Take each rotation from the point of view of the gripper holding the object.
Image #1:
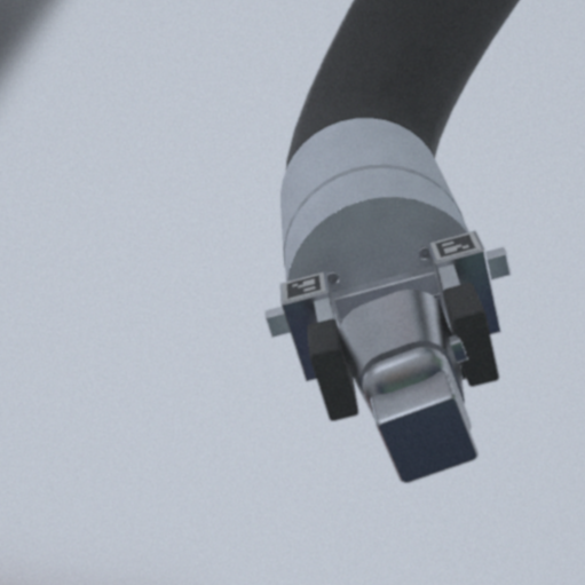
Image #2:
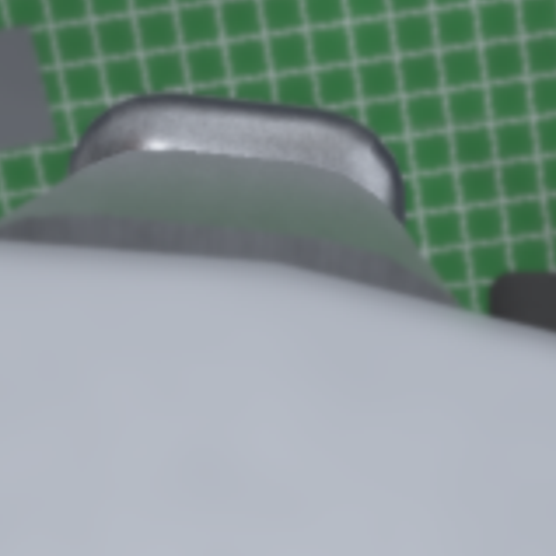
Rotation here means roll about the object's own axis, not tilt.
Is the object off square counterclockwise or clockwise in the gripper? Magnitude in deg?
clockwise, 6°
